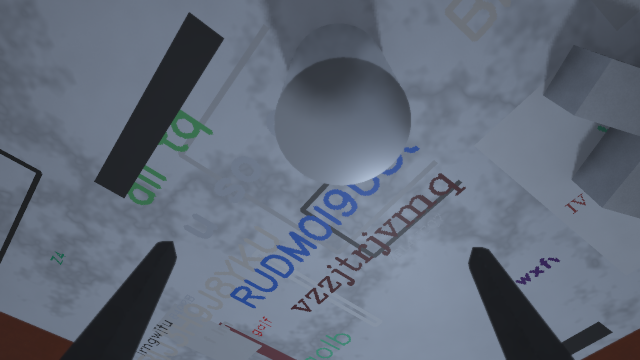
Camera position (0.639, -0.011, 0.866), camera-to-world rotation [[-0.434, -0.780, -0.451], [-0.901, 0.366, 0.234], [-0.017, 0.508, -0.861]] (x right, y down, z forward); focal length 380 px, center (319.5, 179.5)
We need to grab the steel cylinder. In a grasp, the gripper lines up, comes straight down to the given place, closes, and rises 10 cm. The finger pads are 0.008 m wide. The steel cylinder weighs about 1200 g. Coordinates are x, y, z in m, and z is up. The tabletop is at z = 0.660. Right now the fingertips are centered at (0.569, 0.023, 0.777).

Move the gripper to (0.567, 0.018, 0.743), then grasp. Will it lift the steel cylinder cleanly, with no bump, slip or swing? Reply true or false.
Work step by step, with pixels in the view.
Open fingertips: (221, 190) and (457, 194)
Their height above the table: 0.083 m
Way in: clear.
Between the pads: nothing. They close 0.009 m short of it.
Answer: false

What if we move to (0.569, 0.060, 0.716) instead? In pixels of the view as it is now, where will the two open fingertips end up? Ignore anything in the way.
(155, 188) and (348, 192)
